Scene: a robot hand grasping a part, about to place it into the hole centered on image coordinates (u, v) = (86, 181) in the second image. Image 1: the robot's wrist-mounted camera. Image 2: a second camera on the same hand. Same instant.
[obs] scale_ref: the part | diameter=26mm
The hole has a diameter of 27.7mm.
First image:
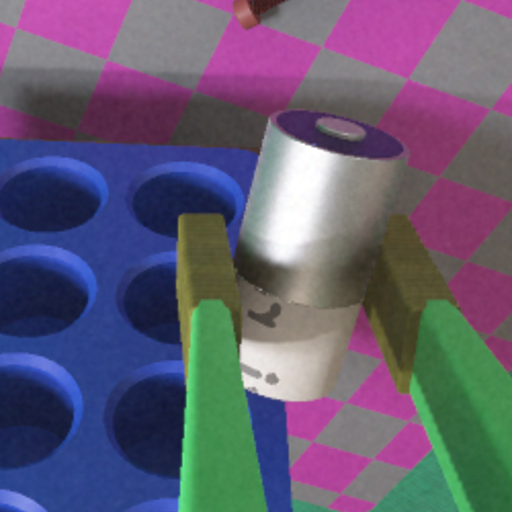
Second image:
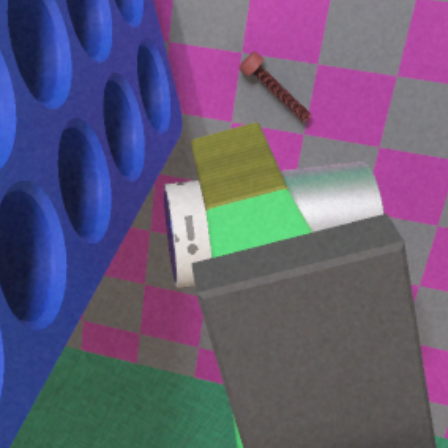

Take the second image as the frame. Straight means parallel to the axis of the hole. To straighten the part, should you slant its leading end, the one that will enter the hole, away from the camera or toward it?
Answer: away

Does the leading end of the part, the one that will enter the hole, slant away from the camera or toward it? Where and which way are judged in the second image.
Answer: toward

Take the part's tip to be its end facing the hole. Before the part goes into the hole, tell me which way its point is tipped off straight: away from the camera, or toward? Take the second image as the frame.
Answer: Toward

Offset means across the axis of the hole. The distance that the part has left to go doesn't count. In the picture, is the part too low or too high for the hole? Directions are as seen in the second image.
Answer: It's too low in the picture.

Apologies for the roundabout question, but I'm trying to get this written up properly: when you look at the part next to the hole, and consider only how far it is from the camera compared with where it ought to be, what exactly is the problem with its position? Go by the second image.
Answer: It's too far from the camera

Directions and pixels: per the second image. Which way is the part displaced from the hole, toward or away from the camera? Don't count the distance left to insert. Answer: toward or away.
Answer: away
